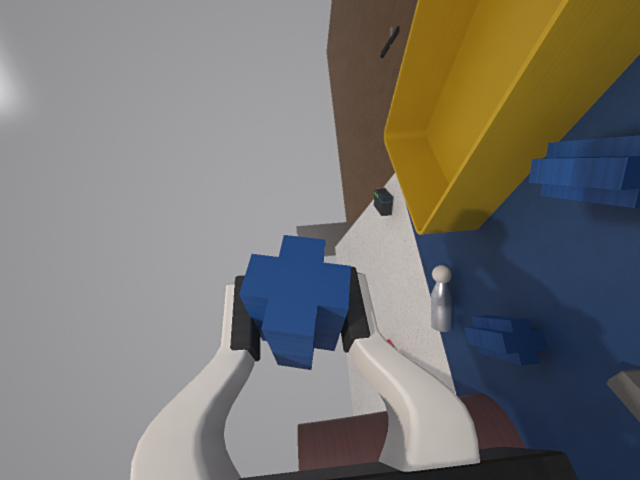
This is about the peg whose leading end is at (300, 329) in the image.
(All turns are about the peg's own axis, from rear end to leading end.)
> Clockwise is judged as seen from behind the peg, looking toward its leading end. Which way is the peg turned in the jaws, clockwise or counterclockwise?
clockwise
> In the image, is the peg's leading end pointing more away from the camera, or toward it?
away
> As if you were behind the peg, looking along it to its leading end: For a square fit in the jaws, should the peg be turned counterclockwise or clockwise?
counterclockwise
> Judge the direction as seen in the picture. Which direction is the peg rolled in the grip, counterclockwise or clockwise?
clockwise
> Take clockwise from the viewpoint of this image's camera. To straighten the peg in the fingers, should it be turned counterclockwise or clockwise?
counterclockwise
